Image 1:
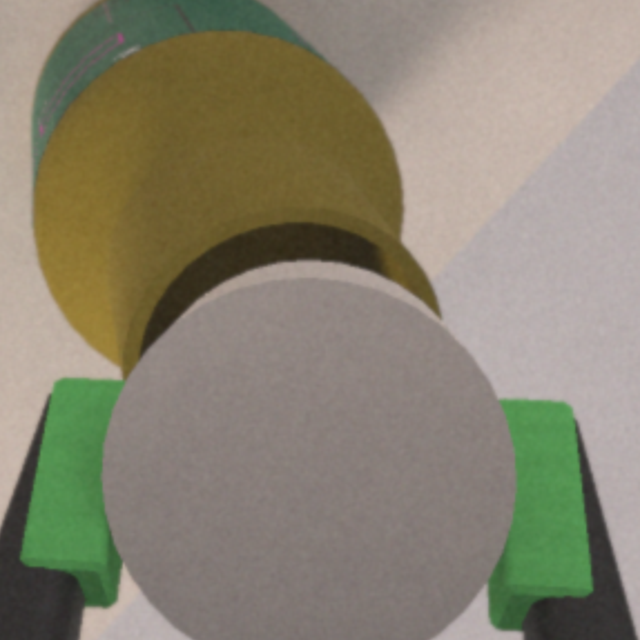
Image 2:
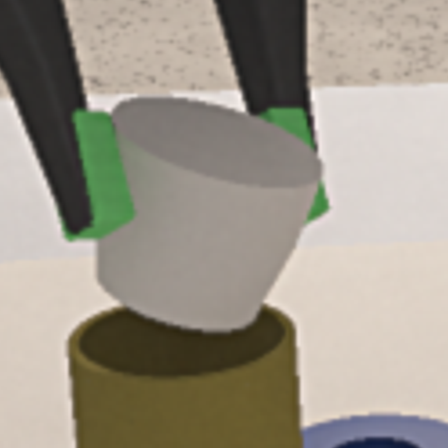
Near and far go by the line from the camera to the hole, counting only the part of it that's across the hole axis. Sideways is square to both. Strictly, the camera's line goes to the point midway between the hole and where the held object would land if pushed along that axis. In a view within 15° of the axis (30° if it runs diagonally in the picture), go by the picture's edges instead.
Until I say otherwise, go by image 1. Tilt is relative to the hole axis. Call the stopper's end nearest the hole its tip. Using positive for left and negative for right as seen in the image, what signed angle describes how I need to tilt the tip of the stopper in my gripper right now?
8°

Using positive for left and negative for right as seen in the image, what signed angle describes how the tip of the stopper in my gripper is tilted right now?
-8°

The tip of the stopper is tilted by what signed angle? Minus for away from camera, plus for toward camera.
-17°

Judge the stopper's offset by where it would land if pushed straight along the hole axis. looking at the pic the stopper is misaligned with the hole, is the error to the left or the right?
to the right

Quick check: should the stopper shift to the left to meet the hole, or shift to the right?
It should shift to the left.

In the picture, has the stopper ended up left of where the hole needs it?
No
